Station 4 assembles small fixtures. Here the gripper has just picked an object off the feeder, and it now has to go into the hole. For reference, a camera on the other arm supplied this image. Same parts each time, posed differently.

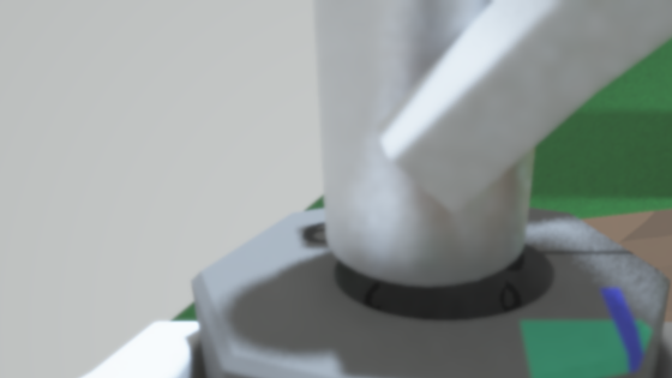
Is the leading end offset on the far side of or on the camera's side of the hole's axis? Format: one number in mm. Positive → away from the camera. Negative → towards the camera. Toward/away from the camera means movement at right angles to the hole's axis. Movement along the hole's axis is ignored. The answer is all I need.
0.3
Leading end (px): (425, 235)
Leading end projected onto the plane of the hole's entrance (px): (425, 267)
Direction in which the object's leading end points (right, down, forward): [-0.02, 0.81, 0.58]
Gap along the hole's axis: 4.5 mm

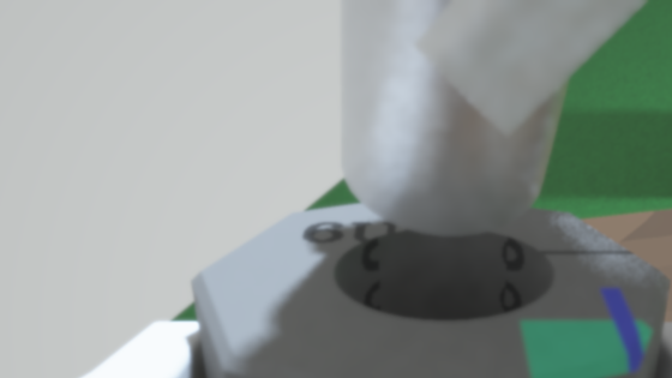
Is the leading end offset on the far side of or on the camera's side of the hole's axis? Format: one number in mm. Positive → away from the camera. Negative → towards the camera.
2.5
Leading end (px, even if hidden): (442, 165)
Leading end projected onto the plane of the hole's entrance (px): (441, 260)
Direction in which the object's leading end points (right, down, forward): [-0.08, 0.61, 0.79]
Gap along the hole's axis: 12.8 mm

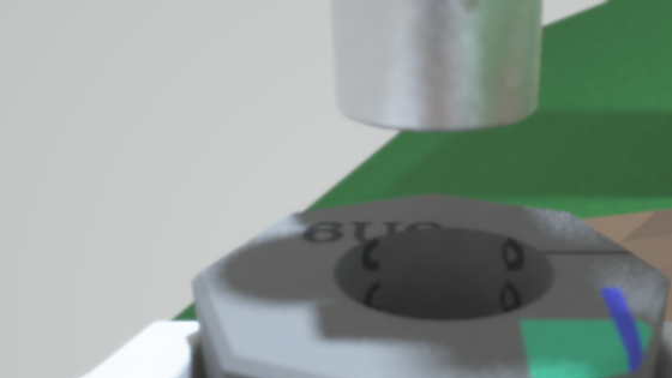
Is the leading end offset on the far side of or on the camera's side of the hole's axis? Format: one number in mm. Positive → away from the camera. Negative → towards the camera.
7.0
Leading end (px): (436, 106)
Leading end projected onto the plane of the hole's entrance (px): (435, 247)
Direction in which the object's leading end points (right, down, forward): [0.00, 0.88, 0.48]
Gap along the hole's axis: 18.9 mm

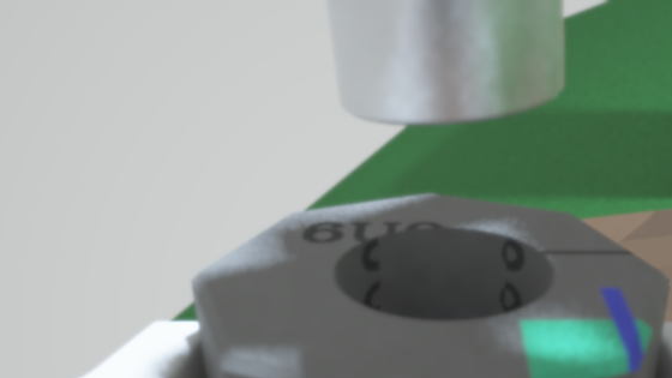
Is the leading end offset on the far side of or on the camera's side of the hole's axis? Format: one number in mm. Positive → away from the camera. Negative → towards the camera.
-2.7
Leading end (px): (451, 94)
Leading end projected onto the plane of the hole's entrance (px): (449, 277)
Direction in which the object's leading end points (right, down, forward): [0.09, 0.87, 0.49]
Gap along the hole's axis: 22.6 mm

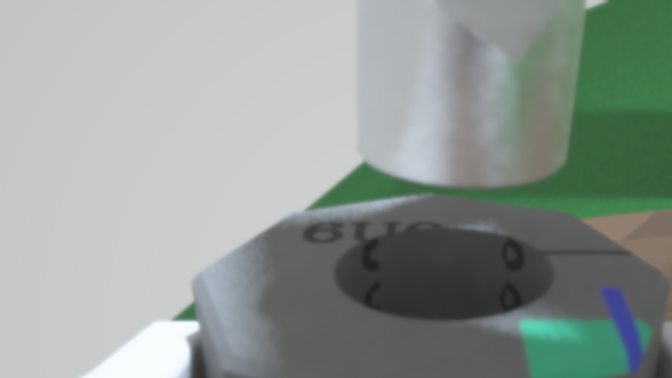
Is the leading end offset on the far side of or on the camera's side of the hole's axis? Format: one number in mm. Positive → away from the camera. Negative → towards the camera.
0.4
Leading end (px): (460, 152)
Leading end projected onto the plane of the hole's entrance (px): (458, 267)
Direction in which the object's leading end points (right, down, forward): [-0.04, 0.86, 0.51]
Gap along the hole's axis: 15.1 mm

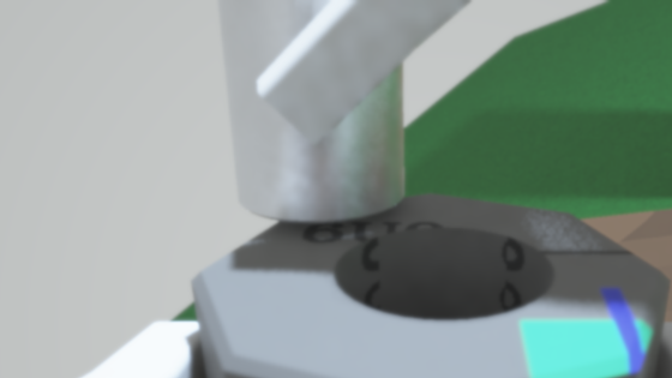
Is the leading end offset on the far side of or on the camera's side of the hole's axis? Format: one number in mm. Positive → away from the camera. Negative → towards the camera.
23.6
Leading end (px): (322, 197)
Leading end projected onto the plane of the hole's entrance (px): (322, 206)
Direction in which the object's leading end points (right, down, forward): [0.00, 0.90, 0.44]
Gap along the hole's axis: 1.6 mm

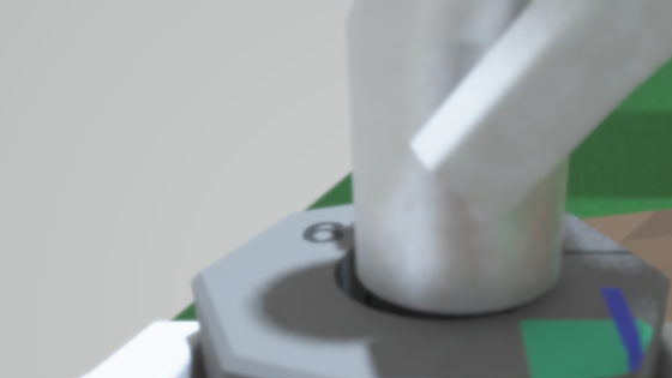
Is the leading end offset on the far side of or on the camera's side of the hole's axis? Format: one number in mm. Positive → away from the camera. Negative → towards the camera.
-3.2
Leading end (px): (457, 269)
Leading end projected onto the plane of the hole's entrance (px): (457, 279)
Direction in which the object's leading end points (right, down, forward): [0.00, 0.88, 0.48]
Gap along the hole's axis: 1.4 mm

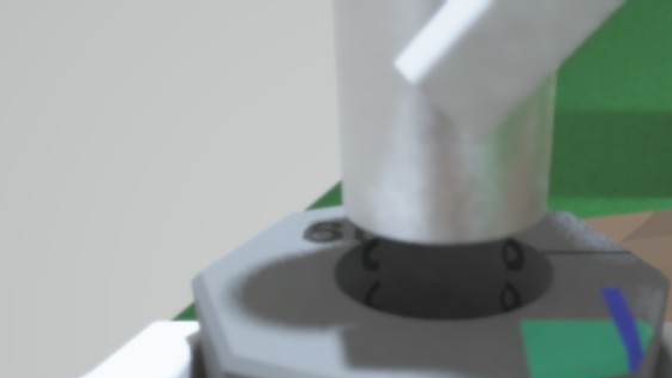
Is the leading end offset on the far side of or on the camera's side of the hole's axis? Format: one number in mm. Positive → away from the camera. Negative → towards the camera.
0.0
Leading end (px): (444, 207)
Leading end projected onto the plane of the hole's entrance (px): (444, 268)
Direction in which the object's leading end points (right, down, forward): [0.00, 0.88, 0.48]
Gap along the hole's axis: 8.3 mm
